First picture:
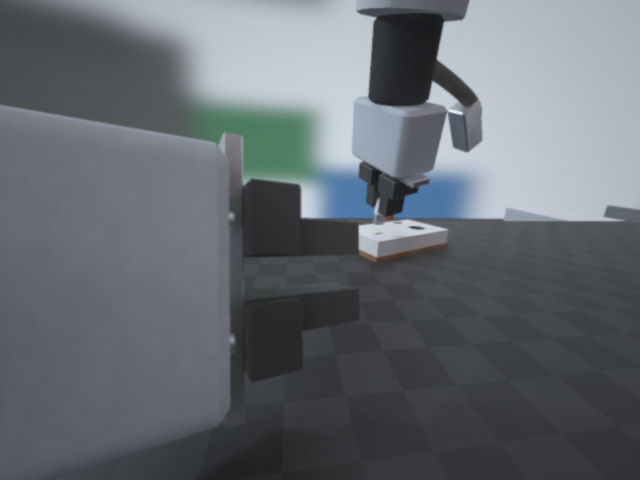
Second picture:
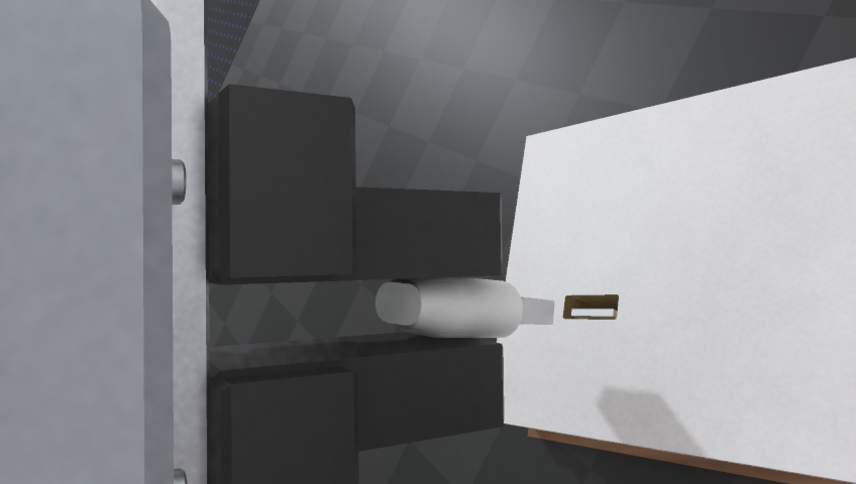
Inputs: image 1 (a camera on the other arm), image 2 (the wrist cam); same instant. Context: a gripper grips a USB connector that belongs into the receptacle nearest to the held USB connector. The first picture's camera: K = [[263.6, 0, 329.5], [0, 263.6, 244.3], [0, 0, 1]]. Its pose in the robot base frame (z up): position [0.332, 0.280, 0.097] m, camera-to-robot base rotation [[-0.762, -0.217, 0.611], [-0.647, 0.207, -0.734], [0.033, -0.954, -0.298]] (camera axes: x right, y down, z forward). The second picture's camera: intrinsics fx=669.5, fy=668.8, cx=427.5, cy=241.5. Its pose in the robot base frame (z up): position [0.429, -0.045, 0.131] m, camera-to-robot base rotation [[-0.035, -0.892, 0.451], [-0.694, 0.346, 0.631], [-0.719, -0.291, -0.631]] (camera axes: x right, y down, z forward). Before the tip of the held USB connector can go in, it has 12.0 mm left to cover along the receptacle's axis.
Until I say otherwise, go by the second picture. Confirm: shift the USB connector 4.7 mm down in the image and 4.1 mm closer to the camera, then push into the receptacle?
Not yet. That move goes the wrong way. Tilt the USB connector's tail end 10 degrees up in the image and 6 degrees farther from the camera, pivoting on its tip. Twist it 5 degrees counterclockwise, as seen from its tail end. Move the USB connector 4.7 mm up in the image and 4.1 mm closer to the camera. Then slide it straight in.
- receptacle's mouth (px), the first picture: [378, 233]
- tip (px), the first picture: [378, 224]
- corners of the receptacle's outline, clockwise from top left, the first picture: [373, 233], [381, 232], [384, 233], [375, 234]
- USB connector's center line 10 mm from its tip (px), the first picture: [380, 215]
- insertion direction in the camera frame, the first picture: [-0.03, 0.95, 0.30]
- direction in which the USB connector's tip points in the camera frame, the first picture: [-0.18, 0.89, 0.43]
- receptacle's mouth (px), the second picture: [589, 307]
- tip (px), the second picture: [528, 309]
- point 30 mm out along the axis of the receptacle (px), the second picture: [488, 266]
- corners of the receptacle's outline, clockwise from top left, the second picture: [565, 295], [619, 294], [616, 319], [562, 318]
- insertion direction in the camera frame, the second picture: [0.72, 0.29, 0.63]
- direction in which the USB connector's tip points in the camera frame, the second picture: [0.71, 0.10, 0.70]
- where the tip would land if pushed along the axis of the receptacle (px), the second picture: [565, 323]
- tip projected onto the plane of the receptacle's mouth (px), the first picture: [377, 234]
